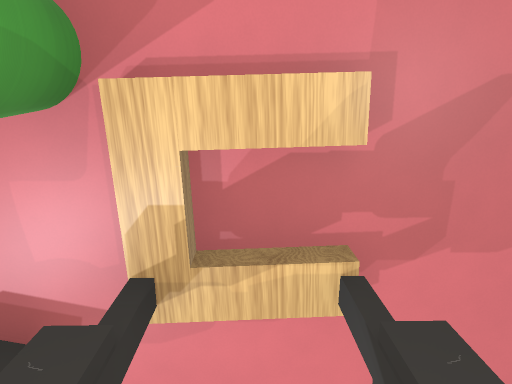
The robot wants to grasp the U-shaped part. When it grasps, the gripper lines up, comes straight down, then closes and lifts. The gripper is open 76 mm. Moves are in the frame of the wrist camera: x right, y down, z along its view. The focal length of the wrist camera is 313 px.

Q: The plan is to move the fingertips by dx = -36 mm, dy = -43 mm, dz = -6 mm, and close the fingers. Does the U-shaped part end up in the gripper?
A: Yes.
